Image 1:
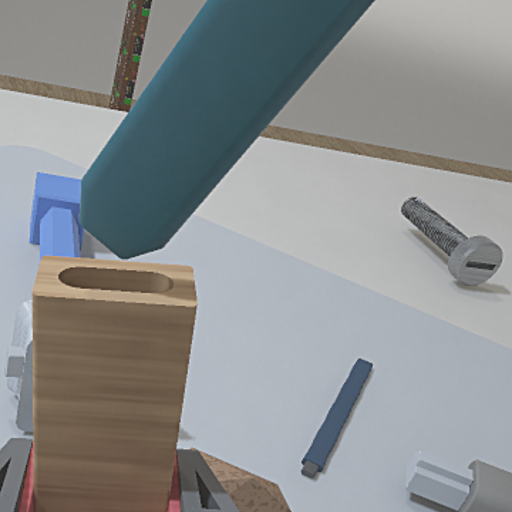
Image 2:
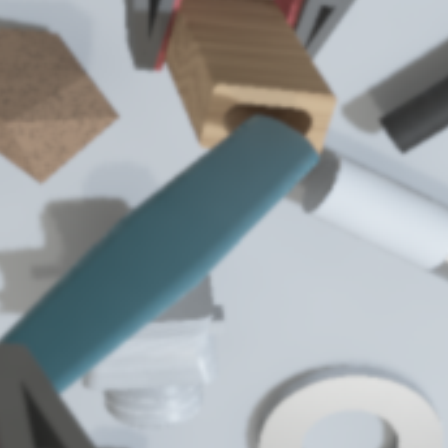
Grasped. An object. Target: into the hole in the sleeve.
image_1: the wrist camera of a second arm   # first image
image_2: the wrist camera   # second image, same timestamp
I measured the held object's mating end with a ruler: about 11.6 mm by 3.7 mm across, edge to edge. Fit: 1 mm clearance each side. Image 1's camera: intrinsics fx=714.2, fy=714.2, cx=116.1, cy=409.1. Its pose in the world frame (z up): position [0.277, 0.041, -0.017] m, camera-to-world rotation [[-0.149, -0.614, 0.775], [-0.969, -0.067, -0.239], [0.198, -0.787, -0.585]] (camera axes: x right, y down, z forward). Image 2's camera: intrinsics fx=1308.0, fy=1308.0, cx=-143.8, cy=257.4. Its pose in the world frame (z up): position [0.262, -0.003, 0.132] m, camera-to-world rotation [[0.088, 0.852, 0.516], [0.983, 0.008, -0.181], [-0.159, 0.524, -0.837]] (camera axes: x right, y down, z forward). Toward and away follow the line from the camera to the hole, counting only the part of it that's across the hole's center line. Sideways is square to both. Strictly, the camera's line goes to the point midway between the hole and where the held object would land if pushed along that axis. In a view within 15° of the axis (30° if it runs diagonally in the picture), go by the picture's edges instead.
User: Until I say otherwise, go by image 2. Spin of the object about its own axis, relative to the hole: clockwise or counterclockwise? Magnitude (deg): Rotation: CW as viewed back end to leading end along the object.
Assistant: 15.8 degrees clockwise
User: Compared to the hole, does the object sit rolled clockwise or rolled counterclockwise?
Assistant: clockwise
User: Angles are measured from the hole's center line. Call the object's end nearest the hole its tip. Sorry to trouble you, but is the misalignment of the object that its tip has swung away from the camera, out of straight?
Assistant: Yes
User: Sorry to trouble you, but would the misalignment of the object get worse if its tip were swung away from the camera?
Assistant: Yes
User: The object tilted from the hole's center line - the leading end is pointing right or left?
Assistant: right
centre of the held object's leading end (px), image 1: (103, 238)
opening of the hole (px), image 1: (116, 279)
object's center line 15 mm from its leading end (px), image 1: (186, 132)
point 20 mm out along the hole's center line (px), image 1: (128, 100)
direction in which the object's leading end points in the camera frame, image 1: [-0.56, 0.57, 0.60]
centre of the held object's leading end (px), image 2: (288, 135)
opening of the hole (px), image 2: (267, 122)
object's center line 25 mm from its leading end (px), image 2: (240, 178)
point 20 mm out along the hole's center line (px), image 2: (302, 187)
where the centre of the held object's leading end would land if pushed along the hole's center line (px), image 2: (280, 119)
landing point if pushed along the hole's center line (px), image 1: (101, 281)
